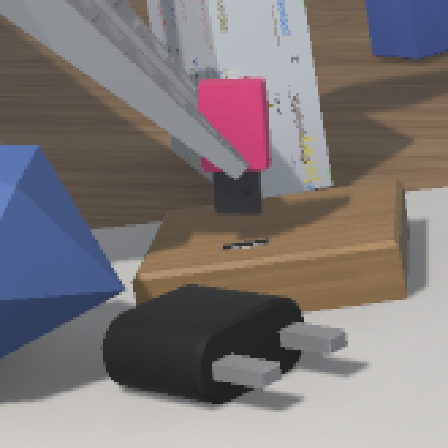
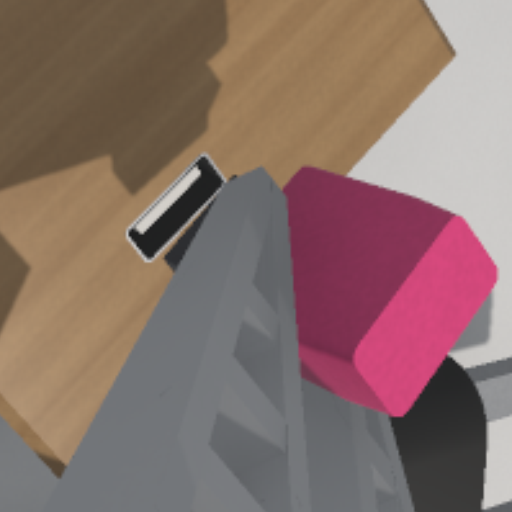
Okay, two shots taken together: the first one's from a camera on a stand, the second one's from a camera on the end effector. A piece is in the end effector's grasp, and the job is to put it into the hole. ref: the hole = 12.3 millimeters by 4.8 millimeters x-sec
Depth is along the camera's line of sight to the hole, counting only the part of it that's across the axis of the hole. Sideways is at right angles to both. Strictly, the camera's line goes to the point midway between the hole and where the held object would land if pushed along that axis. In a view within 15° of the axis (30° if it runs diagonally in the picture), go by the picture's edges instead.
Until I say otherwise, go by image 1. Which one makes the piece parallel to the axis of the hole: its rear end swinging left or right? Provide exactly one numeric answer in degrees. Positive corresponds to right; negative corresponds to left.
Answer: -6
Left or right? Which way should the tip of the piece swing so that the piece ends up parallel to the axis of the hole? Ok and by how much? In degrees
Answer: Right, 6°
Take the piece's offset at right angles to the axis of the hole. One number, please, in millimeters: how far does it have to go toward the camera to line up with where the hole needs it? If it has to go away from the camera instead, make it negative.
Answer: +1.0 mm
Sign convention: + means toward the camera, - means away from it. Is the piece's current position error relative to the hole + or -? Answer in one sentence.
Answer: The error is -.
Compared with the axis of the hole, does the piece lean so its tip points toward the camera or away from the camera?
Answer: Toward
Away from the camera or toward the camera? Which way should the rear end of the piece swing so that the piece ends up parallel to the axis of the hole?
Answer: Toward
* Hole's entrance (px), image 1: (245, 244)
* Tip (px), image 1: (239, 212)
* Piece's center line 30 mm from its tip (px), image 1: (233, 100)
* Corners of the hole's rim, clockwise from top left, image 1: (223, 245), (268, 239), (267, 244), (221, 250)
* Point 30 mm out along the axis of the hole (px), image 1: (226, 135)
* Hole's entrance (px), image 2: (176, 207)
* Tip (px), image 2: (208, 228)
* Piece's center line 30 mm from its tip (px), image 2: (391, 299)
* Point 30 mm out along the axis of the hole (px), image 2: (328, 305)
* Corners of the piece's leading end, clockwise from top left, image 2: (233, 173), (254, 201), (183, 285), (161, 257)
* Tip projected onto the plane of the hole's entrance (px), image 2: (170, 203)
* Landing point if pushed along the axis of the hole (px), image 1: (244, 243)
